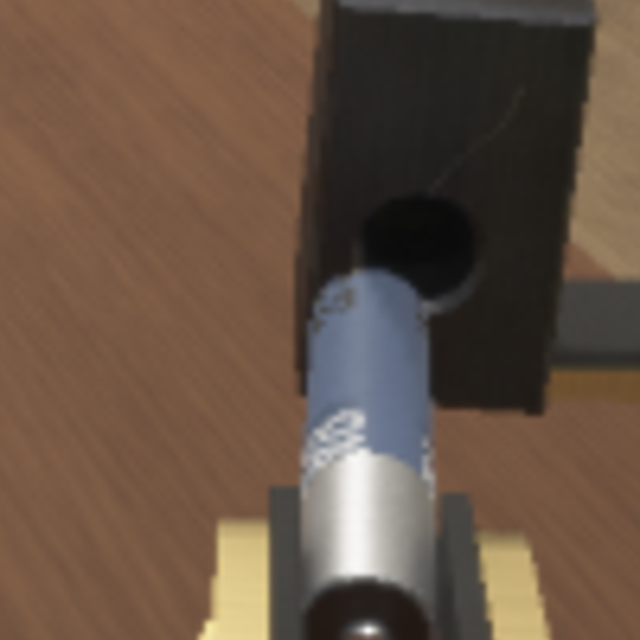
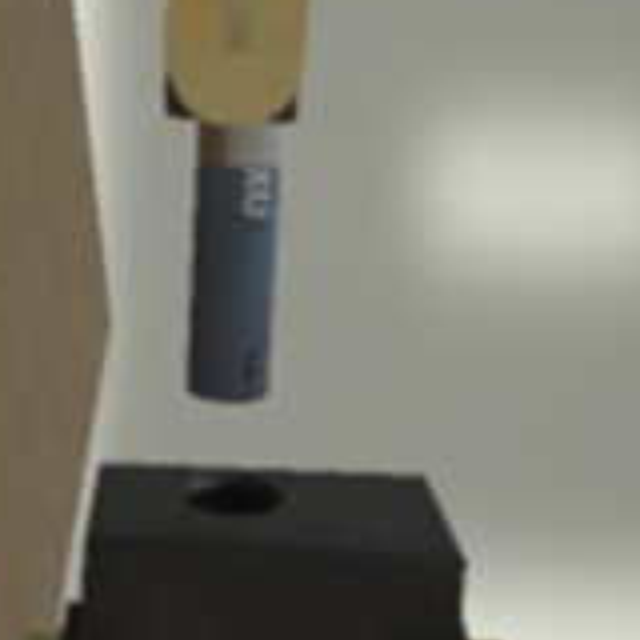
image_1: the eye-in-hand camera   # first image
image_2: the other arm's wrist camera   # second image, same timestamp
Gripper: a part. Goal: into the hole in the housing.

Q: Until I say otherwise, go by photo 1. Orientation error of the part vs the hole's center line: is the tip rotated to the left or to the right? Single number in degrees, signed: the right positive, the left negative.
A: +2.8

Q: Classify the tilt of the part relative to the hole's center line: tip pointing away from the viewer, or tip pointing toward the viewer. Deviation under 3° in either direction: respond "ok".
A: ok
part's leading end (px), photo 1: (369, 320)
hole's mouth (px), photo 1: (419, 255)
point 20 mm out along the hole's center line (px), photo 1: (435, 367)
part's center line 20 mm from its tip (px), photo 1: (368, 445)
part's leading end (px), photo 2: (226, 393)
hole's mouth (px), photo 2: (232, 494)
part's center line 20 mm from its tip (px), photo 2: (234, 235)
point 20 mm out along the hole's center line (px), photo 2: (240, 335)
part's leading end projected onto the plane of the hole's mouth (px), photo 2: (222, 478)
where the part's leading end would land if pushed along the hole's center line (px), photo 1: (364, 260)
